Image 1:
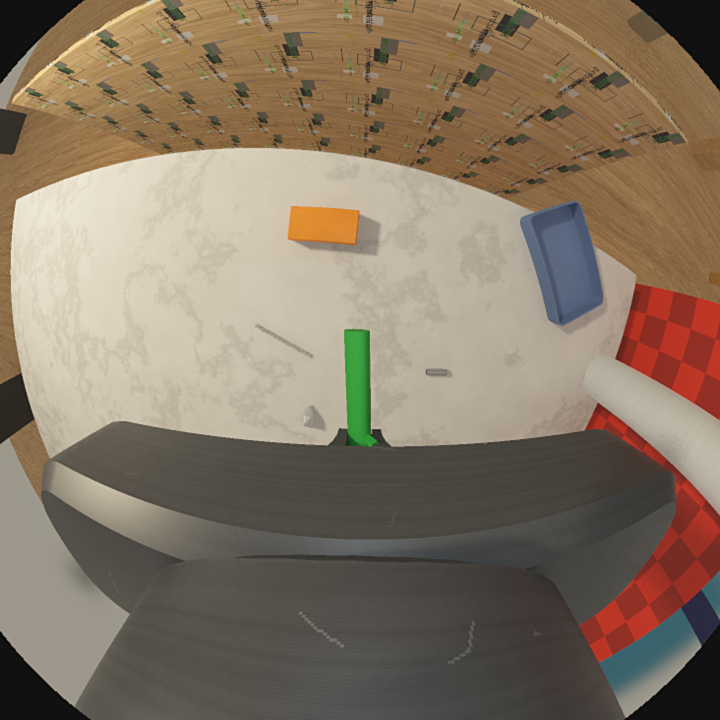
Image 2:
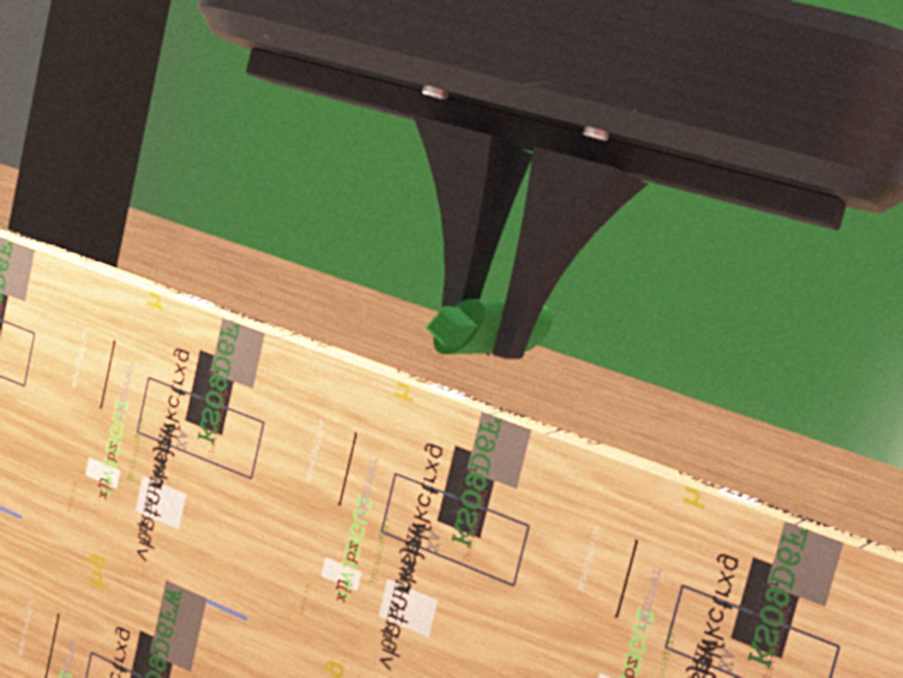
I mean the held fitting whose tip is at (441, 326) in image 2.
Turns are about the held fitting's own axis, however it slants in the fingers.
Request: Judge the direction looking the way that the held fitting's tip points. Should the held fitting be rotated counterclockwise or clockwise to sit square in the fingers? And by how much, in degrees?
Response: Clockwise, 27 degrees
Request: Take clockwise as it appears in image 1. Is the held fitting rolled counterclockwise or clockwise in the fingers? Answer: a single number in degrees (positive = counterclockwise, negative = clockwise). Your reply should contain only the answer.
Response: 27
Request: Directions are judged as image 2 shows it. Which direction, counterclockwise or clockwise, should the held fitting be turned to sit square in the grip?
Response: Counterclockwise
